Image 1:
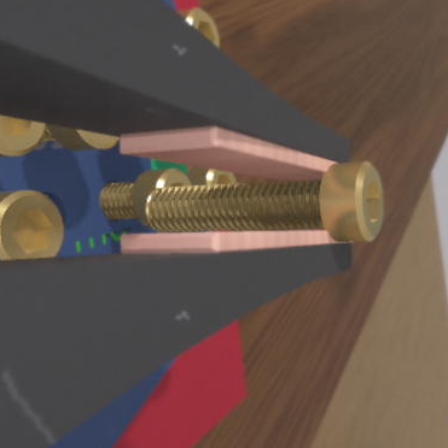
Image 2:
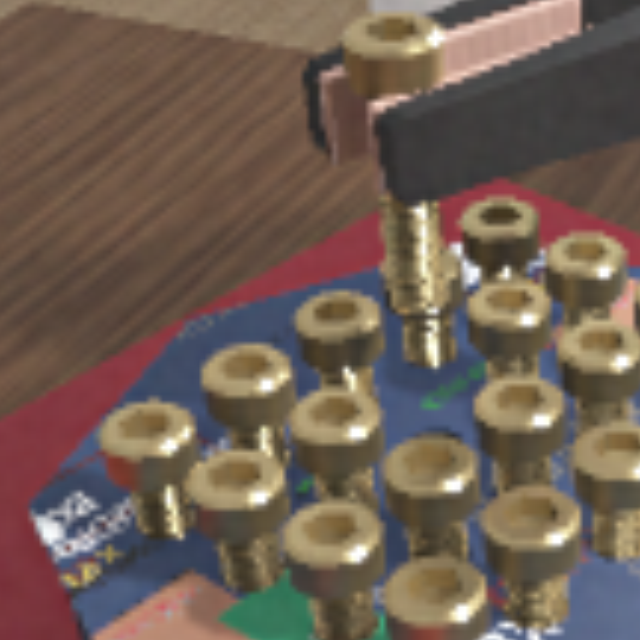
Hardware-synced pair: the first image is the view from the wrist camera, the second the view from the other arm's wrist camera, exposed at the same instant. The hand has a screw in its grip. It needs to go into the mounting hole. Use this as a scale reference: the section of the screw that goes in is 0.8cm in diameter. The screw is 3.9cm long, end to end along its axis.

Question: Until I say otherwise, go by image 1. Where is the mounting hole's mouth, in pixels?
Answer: (46, 214)
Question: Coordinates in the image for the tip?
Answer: (159, 209)
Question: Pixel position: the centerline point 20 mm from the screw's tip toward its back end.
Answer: (262, 205)
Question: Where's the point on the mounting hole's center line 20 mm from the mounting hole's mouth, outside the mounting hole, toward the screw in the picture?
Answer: (135, 211)
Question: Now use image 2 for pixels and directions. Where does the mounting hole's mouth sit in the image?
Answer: (434, 446)
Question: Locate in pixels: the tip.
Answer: (419, 300)
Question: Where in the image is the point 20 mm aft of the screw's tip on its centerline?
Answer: (405, 169)
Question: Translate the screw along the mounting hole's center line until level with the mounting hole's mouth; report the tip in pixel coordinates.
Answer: (434, 446)
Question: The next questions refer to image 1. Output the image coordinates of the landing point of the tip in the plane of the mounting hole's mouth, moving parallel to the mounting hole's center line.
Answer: (47, 214)
